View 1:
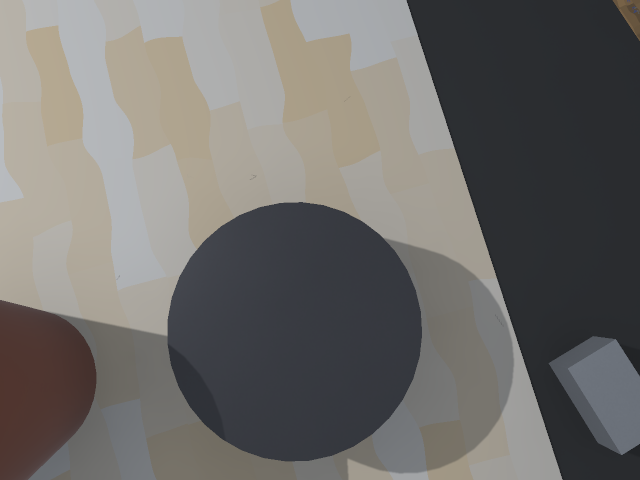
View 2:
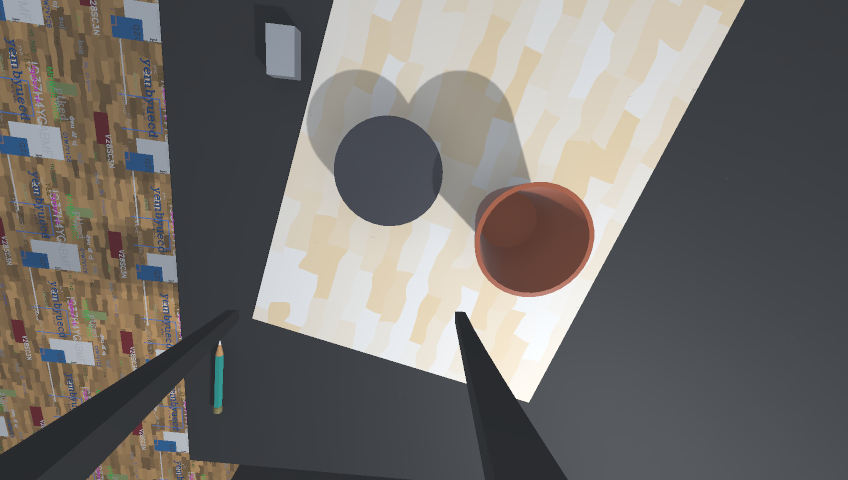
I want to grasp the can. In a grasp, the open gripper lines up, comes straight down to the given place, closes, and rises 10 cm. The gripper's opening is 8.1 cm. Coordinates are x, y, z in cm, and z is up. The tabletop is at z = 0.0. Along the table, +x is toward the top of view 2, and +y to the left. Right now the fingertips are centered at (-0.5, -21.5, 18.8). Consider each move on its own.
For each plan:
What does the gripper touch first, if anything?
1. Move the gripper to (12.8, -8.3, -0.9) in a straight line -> The solid steel block
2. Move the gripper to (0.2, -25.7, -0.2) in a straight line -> The cup
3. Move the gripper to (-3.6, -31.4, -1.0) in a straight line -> The cup
